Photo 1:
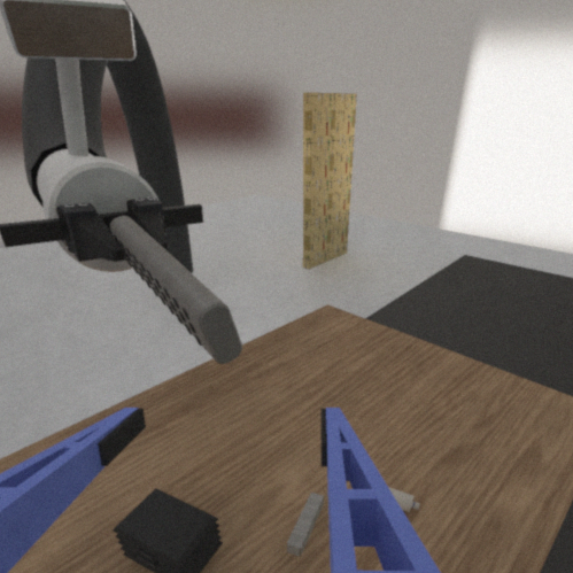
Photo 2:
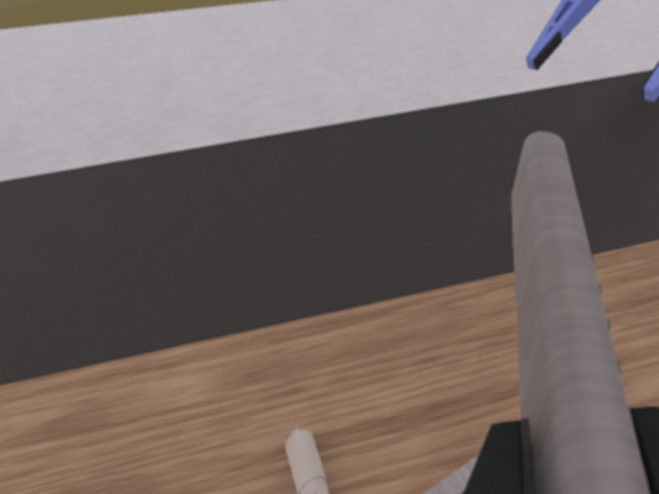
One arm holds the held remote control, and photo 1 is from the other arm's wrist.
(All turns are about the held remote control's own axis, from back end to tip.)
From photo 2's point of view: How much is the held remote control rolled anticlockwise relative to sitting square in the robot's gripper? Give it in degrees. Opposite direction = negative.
-16
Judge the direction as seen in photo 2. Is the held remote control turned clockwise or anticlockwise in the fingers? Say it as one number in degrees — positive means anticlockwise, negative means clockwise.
-16
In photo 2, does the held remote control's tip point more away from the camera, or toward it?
Away
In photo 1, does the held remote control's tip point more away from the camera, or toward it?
Toward
